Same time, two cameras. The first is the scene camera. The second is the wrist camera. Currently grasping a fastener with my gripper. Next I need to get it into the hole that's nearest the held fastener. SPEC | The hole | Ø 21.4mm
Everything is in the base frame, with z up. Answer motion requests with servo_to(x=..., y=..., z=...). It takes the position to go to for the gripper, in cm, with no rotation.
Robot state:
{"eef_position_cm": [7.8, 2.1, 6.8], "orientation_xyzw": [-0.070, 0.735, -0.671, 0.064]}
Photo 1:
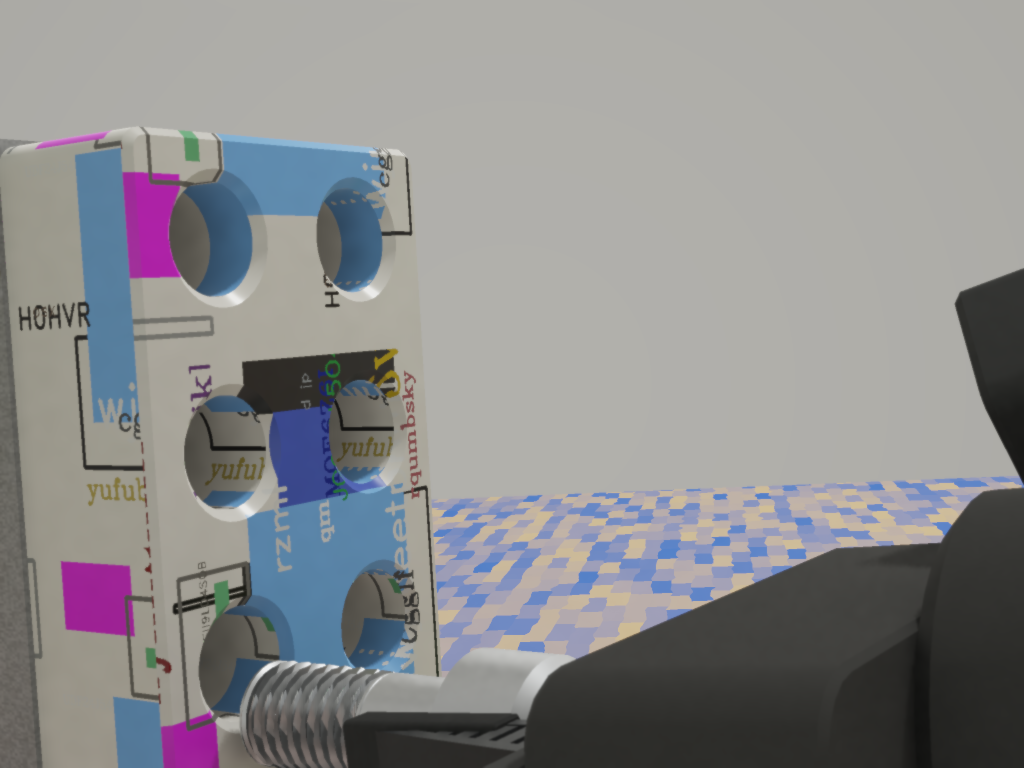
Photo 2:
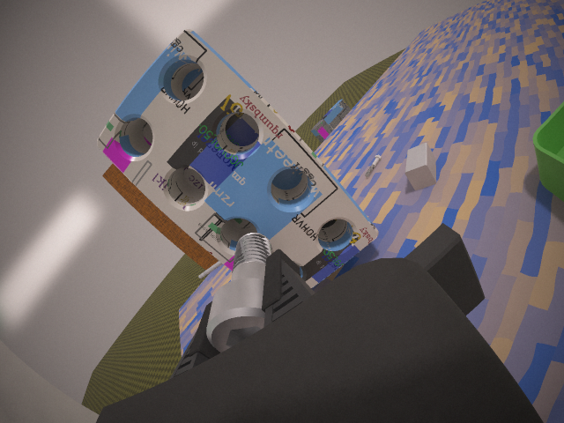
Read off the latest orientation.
[-0.070, 0.735, -0.671, 0.064]

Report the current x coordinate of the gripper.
7.8 cm

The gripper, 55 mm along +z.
servo_to(x=7.8, y=2.1, z=12.3)
